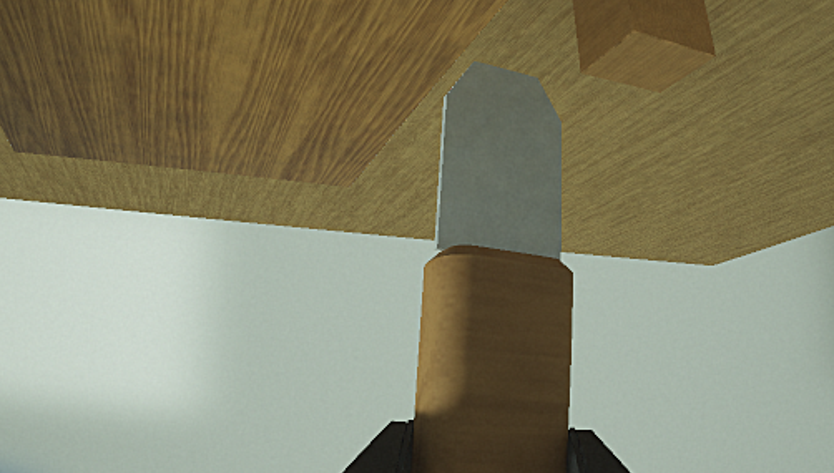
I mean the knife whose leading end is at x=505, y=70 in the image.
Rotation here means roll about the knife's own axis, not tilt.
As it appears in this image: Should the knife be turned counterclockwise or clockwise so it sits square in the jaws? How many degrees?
counterclockwise, 24 deg
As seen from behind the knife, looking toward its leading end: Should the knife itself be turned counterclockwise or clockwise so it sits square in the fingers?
counterclockwise
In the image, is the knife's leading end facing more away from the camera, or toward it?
away
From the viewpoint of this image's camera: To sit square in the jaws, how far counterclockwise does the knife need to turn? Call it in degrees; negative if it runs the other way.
24
